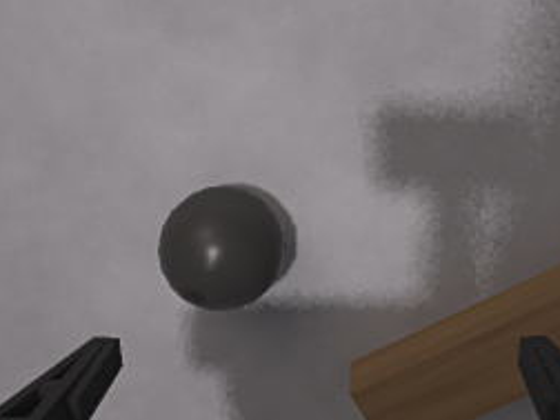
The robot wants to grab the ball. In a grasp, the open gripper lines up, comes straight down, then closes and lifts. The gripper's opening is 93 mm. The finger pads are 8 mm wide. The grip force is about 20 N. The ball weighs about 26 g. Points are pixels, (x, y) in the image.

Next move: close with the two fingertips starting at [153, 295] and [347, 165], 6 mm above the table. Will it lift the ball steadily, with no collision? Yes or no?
Yes
